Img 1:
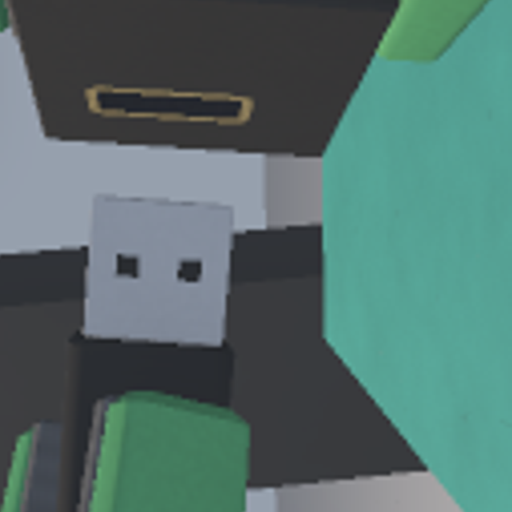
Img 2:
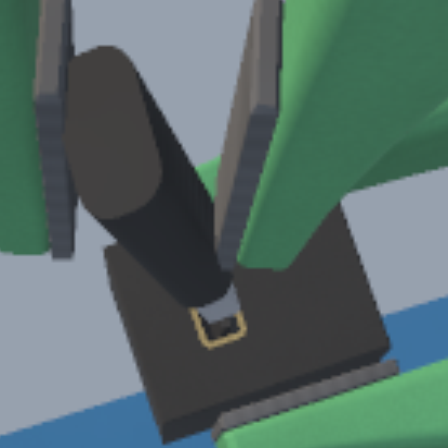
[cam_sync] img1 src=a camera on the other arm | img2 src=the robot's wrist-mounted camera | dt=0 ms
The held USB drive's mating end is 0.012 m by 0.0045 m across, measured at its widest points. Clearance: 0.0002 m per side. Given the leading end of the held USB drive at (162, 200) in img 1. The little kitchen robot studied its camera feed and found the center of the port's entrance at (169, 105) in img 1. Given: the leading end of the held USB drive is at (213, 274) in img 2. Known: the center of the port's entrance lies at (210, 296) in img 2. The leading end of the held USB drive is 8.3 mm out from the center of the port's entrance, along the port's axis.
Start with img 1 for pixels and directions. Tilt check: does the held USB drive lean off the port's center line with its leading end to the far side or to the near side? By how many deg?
Near side, 15°
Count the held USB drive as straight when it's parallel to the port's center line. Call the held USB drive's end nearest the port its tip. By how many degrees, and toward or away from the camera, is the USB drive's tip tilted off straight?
15 degrees, toward the camera.
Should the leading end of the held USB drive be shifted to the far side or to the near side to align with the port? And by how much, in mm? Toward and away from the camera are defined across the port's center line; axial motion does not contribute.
0.0 mm
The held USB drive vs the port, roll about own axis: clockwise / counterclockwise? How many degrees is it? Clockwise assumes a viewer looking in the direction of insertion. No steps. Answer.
Clockwise, 3°
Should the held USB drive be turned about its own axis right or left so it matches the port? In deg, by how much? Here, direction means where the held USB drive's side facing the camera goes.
Left, 3°
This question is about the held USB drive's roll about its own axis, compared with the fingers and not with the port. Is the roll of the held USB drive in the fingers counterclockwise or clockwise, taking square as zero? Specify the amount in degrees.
Counterclockwise, 20°
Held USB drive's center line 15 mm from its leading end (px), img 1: (149, 372)
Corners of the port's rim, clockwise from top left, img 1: (96, 90), (243, 100), (238, 119), (98, 110)
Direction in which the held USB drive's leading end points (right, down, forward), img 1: [0.08, -0.98, -0.19]
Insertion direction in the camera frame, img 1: [0.07, -1.00, 0.07]
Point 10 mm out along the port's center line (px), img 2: (213, 270)
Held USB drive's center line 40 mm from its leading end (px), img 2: (123, 156)
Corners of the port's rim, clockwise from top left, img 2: (179, 260), (212, 249), (241, 331), (207, 343)
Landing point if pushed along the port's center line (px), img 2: (210, 296)
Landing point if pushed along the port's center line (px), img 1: (169, 105)
